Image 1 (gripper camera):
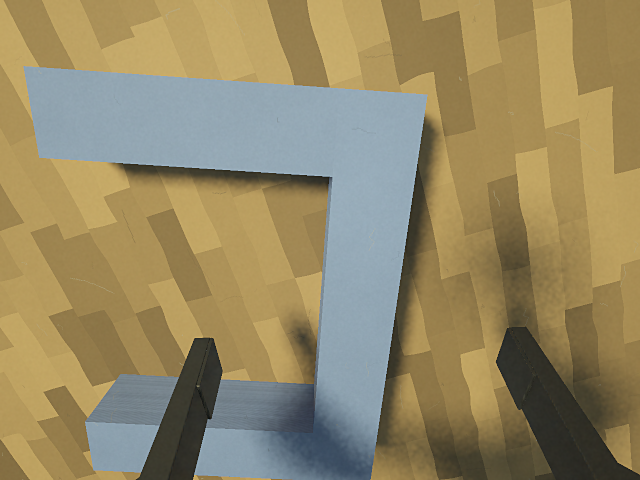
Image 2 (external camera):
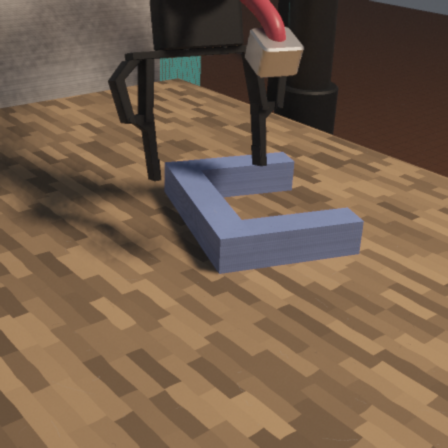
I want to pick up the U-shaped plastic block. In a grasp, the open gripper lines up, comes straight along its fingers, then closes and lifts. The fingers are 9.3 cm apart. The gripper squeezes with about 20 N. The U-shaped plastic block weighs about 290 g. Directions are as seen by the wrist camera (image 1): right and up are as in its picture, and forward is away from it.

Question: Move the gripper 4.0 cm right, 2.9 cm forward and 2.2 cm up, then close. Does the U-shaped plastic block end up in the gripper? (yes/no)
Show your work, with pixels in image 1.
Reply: Open fingertips: (336, 278) and (567, 270)
Their height above the table: 1.9 cm
Way in: a finger hits the U-shaped plastic block at (337, 317).
Answer: no

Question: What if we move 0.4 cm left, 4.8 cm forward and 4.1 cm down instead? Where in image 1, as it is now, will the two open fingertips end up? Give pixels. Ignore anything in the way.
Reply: (237, 412) and (442, 406)

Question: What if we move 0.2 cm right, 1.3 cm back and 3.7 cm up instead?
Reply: (214, 244) and (530, 232)

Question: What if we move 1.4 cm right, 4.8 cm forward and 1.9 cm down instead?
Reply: (277, 364) and (482, 358)

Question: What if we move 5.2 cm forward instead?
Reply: (247, 321) and (448, 314)
